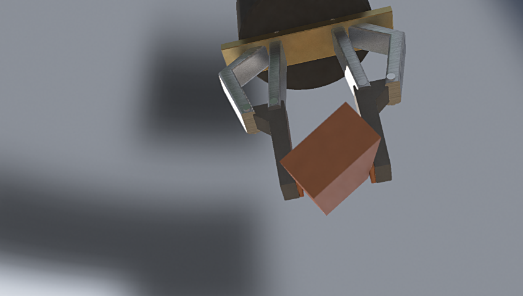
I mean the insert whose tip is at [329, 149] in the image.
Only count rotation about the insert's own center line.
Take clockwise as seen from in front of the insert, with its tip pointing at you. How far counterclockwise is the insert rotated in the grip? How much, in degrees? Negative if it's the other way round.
31

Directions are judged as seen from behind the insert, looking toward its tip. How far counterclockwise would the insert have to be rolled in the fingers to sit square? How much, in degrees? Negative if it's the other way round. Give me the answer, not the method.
31

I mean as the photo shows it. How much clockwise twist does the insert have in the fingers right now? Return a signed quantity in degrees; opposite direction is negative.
-31

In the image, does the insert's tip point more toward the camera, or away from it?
Toward
